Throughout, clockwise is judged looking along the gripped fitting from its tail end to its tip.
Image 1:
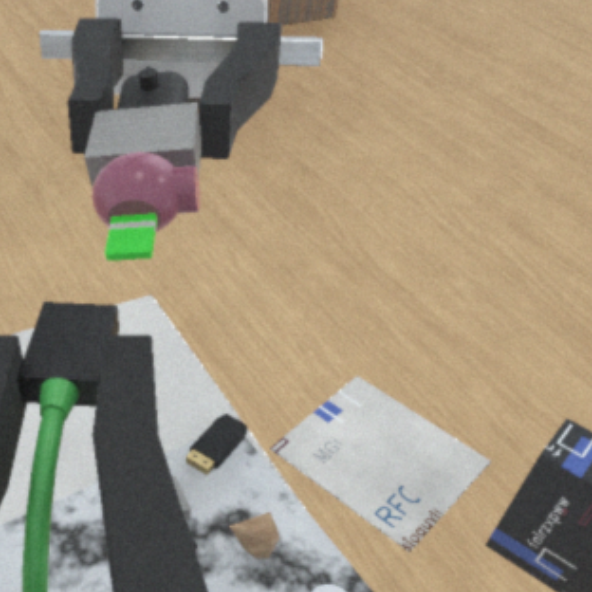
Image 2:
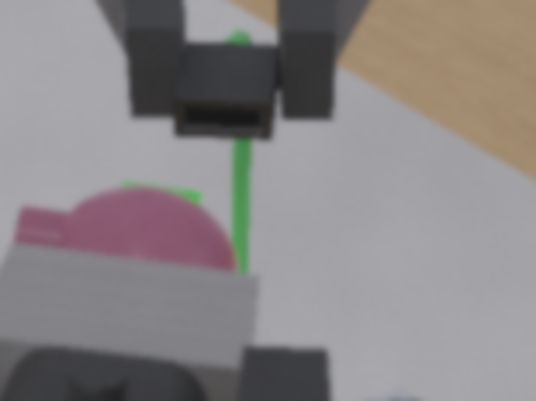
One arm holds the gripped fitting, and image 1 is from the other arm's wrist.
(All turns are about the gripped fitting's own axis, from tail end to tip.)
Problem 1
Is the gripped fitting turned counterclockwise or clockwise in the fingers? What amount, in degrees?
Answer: Clockwise, 6.5 deg
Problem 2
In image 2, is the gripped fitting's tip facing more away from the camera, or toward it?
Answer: Away
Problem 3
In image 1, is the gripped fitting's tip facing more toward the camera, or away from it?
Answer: Toward
